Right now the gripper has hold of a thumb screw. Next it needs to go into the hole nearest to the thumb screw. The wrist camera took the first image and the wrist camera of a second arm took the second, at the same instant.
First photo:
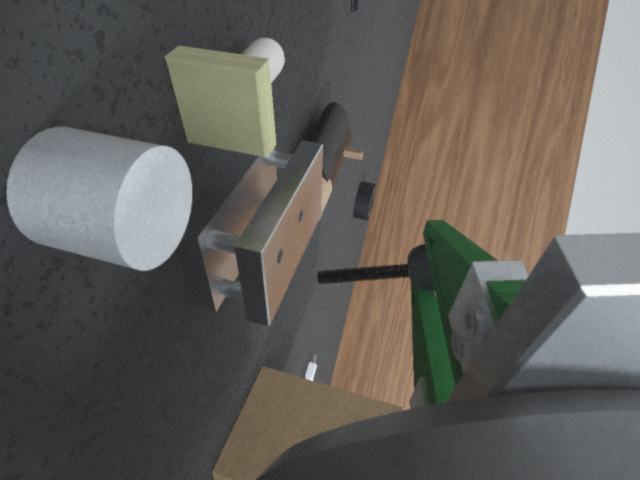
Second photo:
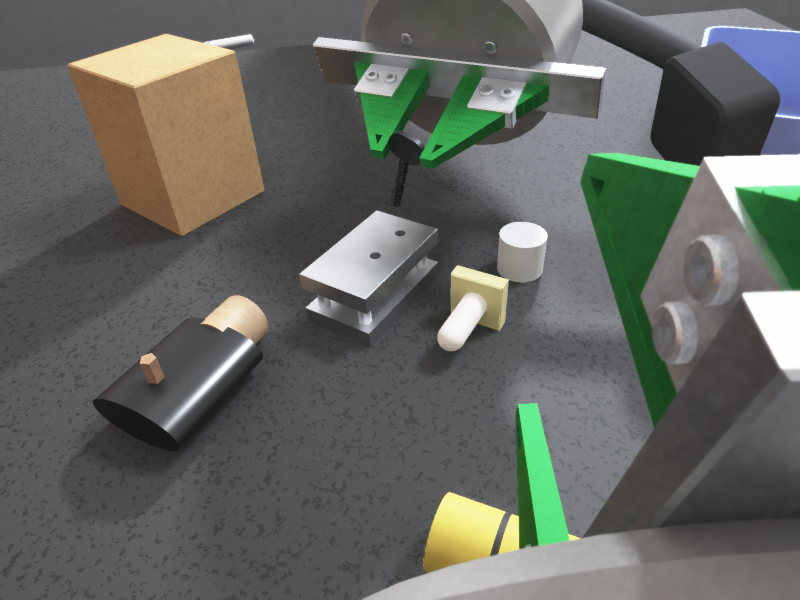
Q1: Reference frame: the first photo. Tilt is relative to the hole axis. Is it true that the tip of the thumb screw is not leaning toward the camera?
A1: Yes
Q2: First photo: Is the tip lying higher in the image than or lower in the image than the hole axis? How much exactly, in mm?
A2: lower, 3 mm
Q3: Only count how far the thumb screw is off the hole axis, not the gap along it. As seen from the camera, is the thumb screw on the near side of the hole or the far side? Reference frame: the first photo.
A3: far
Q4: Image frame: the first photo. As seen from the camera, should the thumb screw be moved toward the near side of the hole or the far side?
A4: near
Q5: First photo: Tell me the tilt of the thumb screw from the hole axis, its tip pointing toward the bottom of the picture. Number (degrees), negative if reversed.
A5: 17
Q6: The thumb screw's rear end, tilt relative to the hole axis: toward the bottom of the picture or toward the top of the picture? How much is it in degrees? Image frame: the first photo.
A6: up, 17 degrees
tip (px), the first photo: [319, 277]
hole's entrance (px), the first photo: [279, 256]
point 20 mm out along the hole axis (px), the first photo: [349, 272]
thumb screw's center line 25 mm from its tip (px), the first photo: [411, 270]
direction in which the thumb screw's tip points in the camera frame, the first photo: [-0.95, 0.10, 0.31]
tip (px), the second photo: [395, 204]
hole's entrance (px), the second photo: [400, 233]
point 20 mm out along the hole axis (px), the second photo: [397, 190]
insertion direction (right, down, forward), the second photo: [0.04, 0.77, 0.64]
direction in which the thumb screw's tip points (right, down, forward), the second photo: [-0.16, 0.56, 0.81]
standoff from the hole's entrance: 12 mm
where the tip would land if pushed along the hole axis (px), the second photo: [396, 229]
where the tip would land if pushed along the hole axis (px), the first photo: [278, 267]
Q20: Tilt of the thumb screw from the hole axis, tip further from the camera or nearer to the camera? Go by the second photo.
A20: further
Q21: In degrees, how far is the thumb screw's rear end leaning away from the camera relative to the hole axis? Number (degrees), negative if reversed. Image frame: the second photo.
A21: -16
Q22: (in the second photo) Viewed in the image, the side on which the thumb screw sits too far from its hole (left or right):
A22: Left
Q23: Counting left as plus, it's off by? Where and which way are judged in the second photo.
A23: 1 mm
